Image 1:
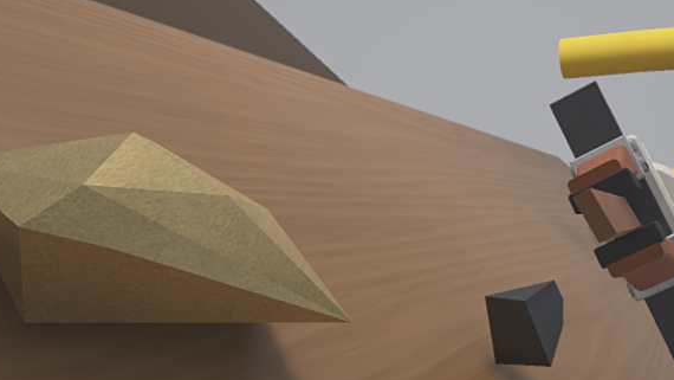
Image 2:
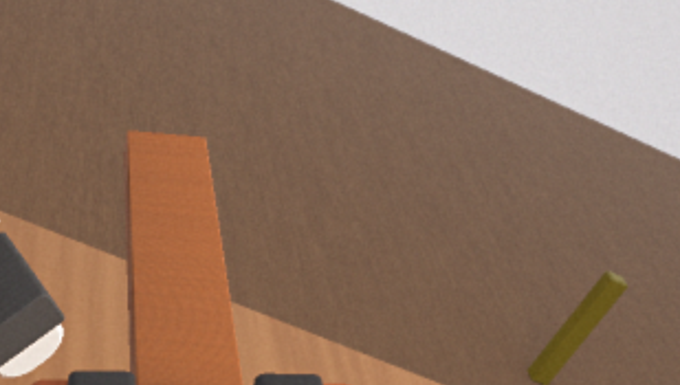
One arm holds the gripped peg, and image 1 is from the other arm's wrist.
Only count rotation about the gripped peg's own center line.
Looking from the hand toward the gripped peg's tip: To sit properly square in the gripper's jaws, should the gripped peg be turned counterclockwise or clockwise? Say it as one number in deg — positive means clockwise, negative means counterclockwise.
-5
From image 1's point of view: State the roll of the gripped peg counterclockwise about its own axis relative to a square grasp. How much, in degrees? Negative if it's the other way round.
5
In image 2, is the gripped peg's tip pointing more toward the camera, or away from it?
Away
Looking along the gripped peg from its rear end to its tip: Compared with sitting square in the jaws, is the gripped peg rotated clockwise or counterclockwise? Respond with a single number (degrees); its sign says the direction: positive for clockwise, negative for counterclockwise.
5
